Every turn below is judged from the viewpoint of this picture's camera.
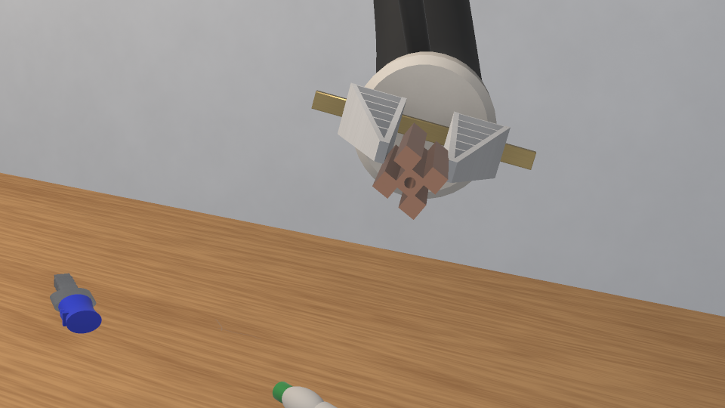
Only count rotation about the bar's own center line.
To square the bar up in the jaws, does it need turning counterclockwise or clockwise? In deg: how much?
counterclockwise, 24 degrees
